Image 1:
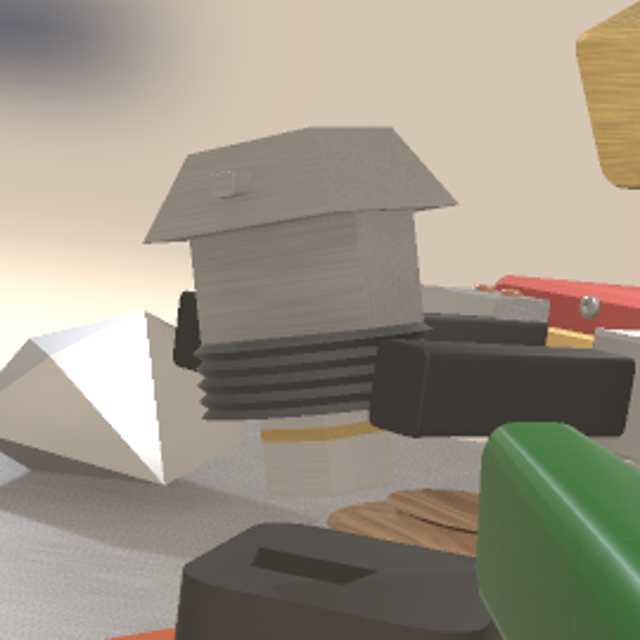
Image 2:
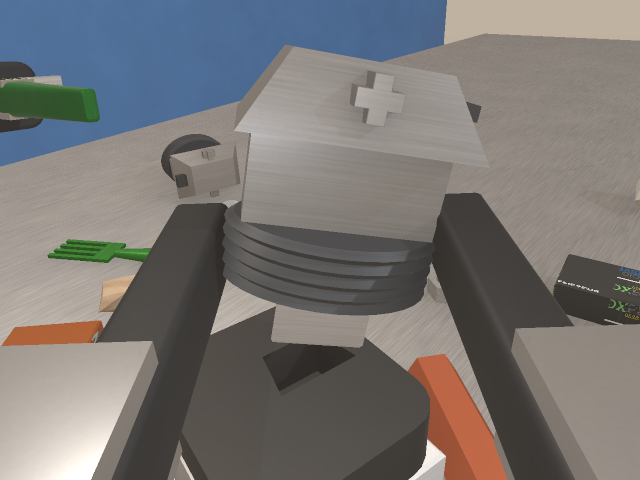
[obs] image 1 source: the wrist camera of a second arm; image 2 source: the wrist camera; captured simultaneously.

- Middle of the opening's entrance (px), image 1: (308, 567)
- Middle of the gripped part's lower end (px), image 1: (325, 490)
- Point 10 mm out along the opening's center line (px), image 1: (315, 512)
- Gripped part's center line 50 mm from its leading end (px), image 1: (295, 208)
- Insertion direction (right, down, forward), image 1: [-0.12, 0.97, 0.19]
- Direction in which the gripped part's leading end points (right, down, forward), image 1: [0.11, 0.99, 0.11]
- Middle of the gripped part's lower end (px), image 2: (313, 329)
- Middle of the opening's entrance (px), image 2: (304, 358)
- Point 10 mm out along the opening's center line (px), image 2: (302, 328)
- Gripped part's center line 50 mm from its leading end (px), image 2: (353, 119)
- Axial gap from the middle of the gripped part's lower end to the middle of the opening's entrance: 13.1 mm
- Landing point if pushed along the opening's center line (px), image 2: (315, 370)
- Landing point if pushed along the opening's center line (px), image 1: (315, 561)
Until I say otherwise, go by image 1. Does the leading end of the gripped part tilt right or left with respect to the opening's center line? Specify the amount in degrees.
Right, 14°
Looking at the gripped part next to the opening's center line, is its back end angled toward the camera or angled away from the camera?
Away
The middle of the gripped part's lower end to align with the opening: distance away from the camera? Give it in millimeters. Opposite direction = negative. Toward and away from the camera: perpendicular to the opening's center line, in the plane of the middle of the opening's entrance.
-5.1
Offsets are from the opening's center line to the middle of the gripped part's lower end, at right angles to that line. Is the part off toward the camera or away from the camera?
away from the camera
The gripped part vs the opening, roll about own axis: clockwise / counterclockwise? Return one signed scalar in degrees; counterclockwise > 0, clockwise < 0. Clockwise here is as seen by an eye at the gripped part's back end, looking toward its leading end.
-28
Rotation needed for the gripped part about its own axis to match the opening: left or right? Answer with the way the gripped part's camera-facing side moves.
Right
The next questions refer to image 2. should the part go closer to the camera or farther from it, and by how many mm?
farther from the camera, 4.5 mm
